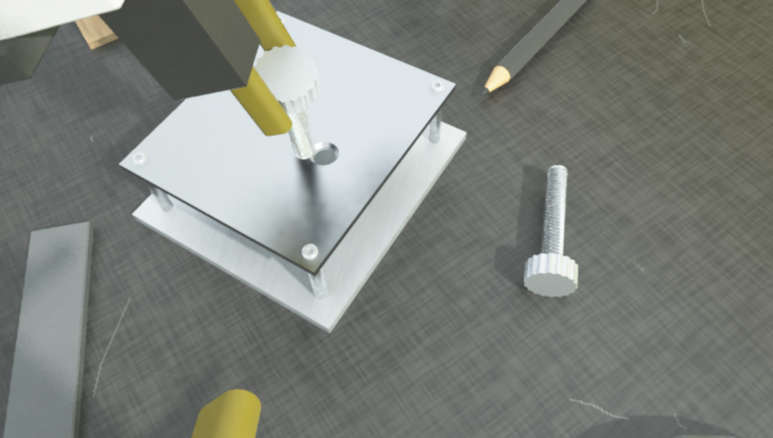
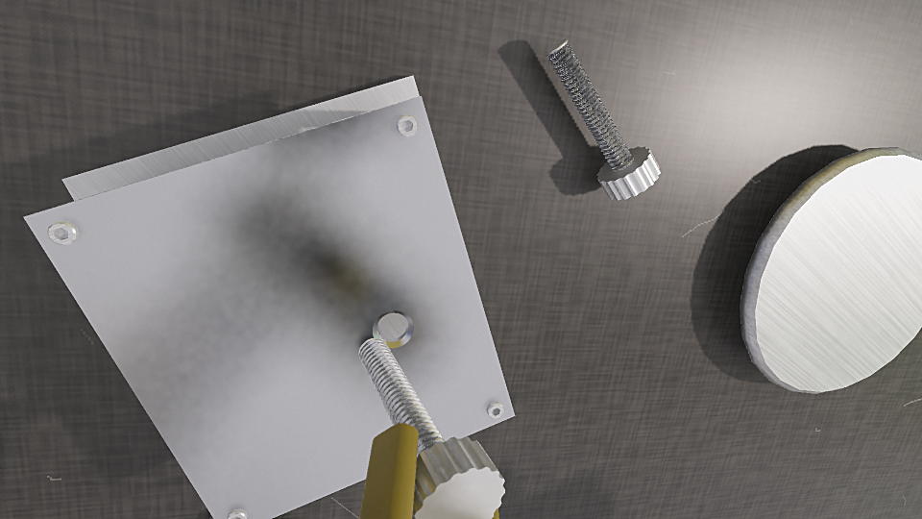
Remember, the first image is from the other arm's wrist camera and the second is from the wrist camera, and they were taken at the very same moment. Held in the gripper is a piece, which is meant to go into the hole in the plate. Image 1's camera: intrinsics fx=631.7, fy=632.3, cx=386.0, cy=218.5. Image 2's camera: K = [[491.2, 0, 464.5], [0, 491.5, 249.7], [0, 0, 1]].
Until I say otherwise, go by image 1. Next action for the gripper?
Tilt the piece's tail end 14° away from the camera, pivoting on its leading end. Move the piece 7.1 mm right and 2.8 mm towards the camera. Then guide it straight in.
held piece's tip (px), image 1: [303, 149]
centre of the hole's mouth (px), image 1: [324, 153]
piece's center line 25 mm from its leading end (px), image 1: [296, 118]
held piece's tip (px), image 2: [372, 349]
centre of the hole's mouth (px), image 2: [393, 329]
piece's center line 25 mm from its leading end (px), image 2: [405, 409]
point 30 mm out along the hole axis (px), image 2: [410, 390]
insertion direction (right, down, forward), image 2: [-0.26, -0.29, 0.92]
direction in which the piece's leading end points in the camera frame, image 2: [-0.45, -0.38, 0.80]
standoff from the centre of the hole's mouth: 1.0 mm
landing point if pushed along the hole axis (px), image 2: [372, 347]
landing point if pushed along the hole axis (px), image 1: [304, 151]
